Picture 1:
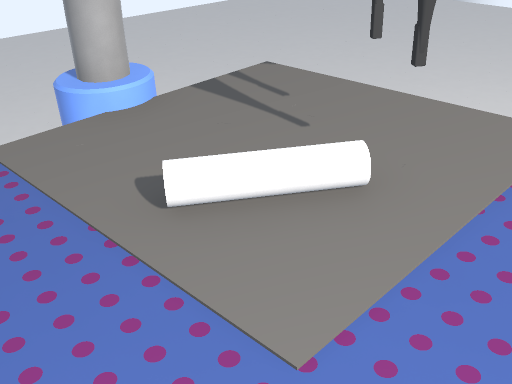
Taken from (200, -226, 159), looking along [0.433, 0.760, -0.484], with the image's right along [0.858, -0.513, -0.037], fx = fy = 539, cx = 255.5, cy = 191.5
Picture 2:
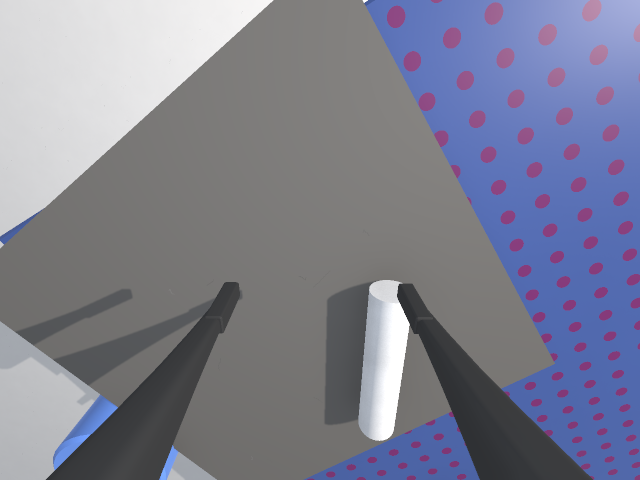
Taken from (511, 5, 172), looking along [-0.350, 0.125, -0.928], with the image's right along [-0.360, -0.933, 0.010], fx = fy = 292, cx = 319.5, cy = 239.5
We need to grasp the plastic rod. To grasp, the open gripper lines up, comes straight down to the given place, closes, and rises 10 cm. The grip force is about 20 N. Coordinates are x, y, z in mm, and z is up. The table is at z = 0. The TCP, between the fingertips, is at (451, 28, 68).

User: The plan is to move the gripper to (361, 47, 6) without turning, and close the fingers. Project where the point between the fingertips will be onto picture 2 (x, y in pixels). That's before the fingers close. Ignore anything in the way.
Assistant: (338, 353)

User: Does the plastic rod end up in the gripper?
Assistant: No.

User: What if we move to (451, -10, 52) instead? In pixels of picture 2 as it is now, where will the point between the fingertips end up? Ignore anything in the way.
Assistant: (397, 244)

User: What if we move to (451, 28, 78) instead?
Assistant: (319, 303)

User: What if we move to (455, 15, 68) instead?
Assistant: (344, 273)

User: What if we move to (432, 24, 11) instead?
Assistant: (334, 264)

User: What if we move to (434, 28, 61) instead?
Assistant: (332, 311)

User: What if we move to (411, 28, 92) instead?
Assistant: (357, 407)

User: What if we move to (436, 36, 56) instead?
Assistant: (313, 307)
